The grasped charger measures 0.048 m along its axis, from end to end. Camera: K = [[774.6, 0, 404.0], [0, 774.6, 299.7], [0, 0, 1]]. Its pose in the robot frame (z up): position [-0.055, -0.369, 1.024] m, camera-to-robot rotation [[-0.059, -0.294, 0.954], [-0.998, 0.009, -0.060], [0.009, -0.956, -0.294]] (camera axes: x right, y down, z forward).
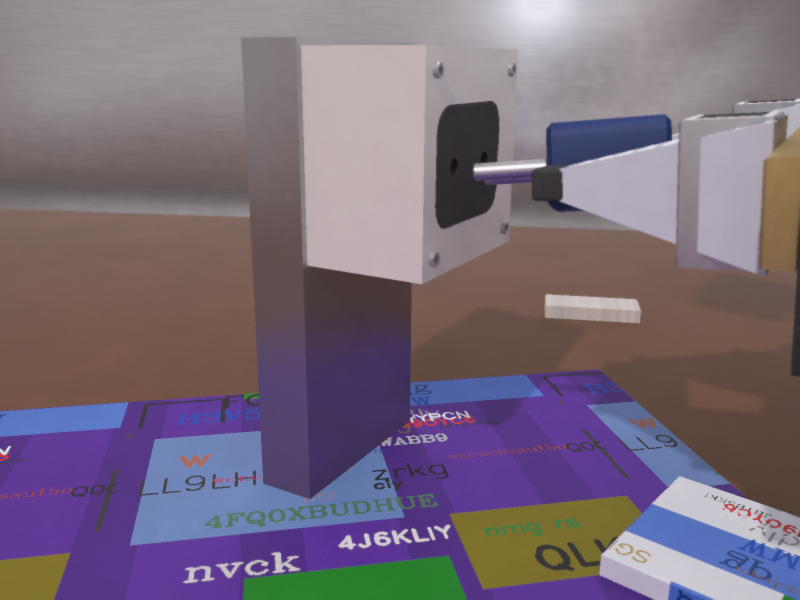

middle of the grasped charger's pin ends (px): [479, 175]
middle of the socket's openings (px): [469, 163]
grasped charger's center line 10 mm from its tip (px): [516, 172]
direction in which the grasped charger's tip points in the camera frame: [-0.97, 0.02, 0.24]
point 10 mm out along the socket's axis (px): [503, 166]
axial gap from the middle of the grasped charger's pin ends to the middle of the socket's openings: 4 mm
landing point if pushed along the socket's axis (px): [465, 173]

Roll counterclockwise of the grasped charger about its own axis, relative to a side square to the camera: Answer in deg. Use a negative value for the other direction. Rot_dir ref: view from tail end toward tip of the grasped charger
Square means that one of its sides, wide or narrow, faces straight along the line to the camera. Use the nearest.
-4

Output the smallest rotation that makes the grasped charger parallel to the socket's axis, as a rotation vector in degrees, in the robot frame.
[5, -3, -17]

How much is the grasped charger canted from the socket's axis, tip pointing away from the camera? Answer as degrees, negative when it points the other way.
-16

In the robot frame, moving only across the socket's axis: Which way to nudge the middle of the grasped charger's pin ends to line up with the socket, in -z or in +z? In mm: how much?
+z, 3 mm

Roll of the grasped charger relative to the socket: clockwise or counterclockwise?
clockwise

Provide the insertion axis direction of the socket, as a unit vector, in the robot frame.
[0.54, 0.84, 0.00]

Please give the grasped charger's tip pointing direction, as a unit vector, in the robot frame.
[0.28, 0.95, -0.10]

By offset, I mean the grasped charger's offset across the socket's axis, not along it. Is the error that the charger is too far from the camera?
No

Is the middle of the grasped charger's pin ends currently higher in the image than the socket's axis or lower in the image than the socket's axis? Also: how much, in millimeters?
lower, 3 mm

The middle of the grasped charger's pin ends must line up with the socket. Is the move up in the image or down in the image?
up

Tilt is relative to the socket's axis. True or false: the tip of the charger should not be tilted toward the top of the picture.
False

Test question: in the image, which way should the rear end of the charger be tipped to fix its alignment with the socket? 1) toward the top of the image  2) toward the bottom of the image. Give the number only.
2

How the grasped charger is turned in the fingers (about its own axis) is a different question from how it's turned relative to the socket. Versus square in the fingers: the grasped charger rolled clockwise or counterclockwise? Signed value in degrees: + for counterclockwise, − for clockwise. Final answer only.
-10
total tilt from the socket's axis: 18°
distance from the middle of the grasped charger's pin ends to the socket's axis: 3 mm
